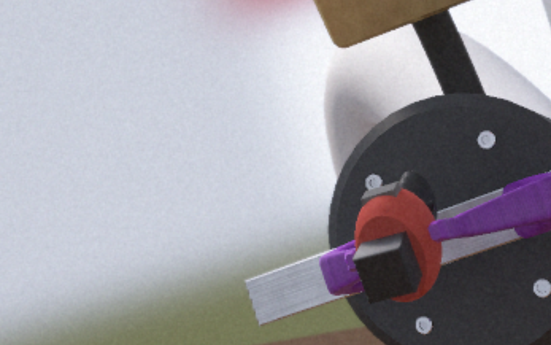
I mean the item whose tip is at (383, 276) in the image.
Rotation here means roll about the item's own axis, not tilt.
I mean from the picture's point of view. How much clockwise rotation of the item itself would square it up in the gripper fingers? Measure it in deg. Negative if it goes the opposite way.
-4
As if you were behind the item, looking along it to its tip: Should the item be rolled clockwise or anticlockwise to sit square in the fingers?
Clockwise
